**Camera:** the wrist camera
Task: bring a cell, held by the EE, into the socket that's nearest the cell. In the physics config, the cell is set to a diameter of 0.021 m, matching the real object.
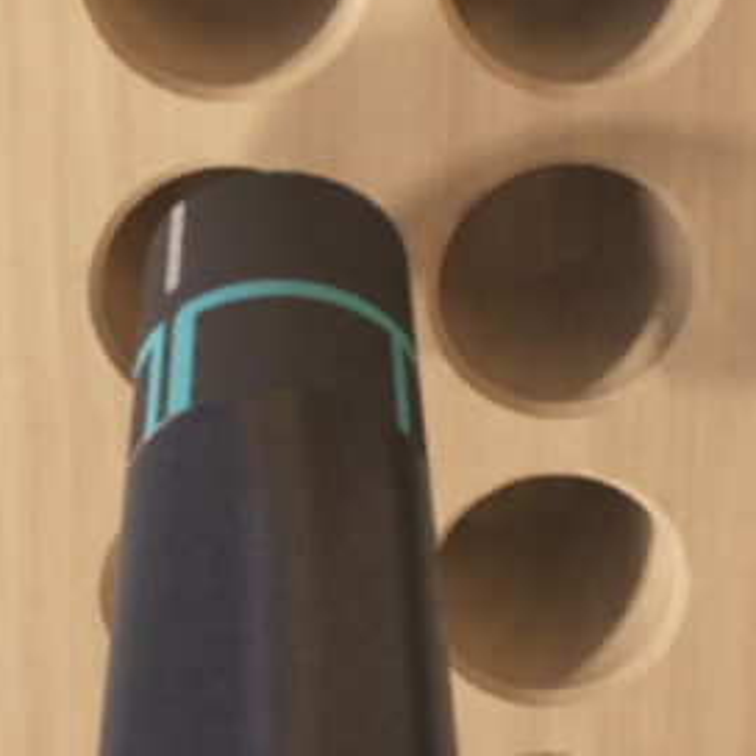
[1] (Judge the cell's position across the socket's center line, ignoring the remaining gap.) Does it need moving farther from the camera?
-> Yes.
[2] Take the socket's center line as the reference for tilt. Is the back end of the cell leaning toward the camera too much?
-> No
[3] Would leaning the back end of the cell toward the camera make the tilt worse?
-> No
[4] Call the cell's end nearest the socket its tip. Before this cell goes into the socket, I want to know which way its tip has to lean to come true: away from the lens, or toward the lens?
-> Away from the lens
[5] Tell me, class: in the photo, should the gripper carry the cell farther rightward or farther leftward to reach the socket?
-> It should carry it farther leftward.
